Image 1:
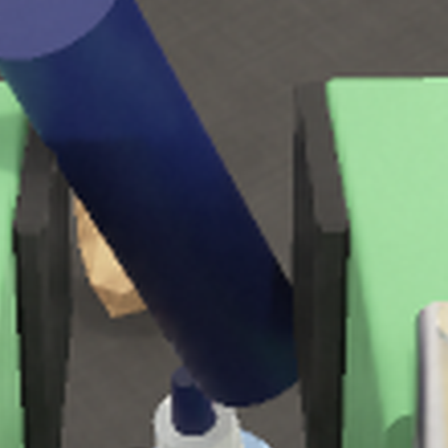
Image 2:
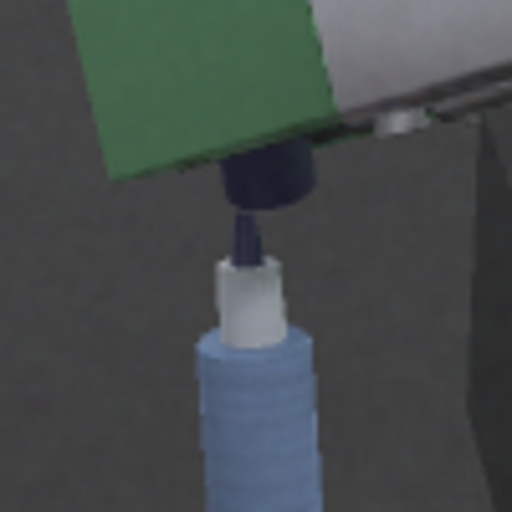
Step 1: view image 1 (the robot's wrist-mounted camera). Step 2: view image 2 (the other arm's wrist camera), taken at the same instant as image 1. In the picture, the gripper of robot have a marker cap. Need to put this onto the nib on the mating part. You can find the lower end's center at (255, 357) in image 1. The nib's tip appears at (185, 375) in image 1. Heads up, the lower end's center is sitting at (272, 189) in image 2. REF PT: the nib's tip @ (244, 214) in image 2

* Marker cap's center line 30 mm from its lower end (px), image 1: (88, 72)
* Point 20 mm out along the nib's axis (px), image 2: (231, 21)
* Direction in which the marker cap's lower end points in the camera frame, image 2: [0.21, 0.93, 0.30]
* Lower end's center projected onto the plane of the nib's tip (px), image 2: (273, 202)
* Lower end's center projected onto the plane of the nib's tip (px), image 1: (257, 368)
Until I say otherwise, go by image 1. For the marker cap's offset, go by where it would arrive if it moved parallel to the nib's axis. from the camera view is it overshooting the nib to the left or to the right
to the right
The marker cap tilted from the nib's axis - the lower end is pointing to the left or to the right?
Right
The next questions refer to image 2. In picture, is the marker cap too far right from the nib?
Yes
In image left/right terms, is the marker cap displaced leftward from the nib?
No
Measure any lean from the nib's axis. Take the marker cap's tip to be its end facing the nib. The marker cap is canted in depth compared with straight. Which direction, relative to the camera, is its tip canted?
Away from the camera
